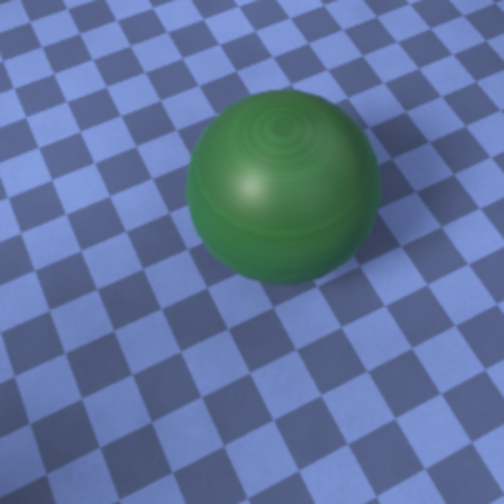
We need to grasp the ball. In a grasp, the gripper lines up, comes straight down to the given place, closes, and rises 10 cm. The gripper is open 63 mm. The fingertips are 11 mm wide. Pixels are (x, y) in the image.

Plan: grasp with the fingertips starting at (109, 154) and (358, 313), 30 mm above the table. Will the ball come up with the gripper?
No.
